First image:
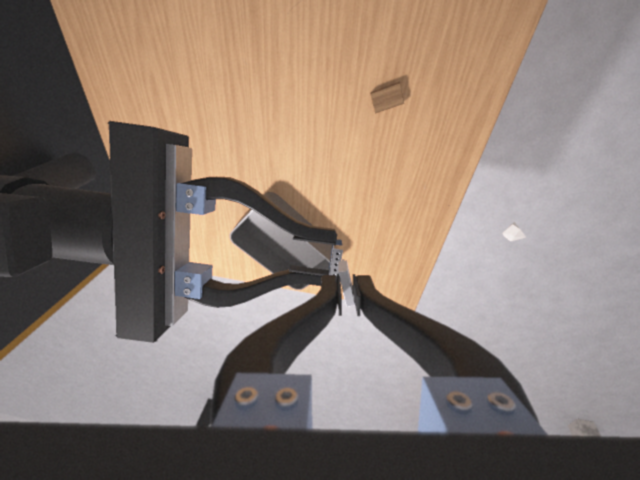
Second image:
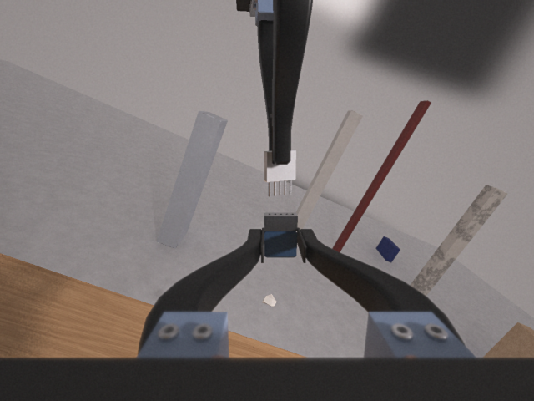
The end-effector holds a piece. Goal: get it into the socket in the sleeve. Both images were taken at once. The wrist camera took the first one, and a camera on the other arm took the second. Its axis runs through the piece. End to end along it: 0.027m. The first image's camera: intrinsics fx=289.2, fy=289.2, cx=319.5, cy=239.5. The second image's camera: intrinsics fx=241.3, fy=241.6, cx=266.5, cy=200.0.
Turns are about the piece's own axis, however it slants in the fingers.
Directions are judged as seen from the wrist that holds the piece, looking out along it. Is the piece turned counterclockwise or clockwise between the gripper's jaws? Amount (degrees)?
Counterclockwise, 13°

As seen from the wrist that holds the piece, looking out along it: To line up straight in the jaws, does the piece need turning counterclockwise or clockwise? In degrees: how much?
Clockwise, 13°

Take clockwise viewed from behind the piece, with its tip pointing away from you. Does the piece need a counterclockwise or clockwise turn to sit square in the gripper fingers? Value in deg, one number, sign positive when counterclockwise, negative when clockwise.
-13

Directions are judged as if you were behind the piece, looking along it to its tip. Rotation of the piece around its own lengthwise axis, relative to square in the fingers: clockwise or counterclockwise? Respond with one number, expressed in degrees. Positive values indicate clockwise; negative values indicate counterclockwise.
-13
